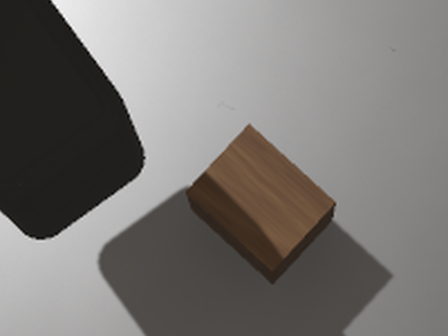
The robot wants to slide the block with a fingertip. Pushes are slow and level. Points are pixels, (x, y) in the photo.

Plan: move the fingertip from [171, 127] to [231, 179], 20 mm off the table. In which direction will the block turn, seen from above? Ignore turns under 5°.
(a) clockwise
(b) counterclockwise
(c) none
c
